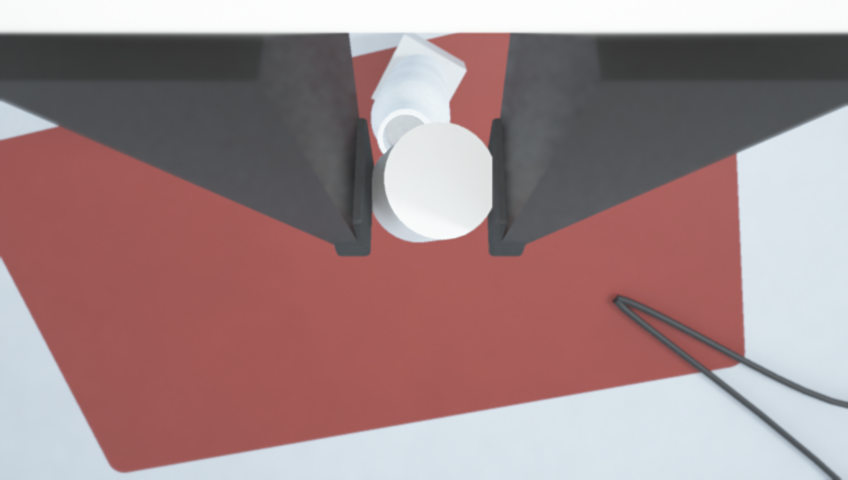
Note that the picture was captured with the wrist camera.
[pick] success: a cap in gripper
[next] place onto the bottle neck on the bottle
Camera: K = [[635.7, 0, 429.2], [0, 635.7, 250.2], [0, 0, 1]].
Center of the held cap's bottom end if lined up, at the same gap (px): (394, 189)
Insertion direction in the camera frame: [0.02, -0.38, 0.92]
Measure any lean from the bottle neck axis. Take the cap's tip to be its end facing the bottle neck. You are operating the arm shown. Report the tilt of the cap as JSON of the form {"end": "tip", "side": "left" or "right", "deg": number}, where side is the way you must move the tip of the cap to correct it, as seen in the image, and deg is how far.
{"end": "tip", "side": "right", "deg": 15}
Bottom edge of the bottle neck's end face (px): (406, 165)
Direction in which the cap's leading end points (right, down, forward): [-0.25, 0.02, 0.97]
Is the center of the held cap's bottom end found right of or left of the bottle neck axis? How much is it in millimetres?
4.9 mm right
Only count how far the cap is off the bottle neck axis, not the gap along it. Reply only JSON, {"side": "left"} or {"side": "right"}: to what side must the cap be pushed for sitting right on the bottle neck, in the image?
{"side": "left"}
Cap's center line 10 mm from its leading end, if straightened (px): (416, 207)
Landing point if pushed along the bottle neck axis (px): (423, 139)
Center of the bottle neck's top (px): (406, 137)
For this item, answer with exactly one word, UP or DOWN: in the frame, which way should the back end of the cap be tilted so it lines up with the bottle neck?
DOWN
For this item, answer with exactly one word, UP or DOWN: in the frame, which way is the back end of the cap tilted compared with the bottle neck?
UP
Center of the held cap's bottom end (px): (417, 191)
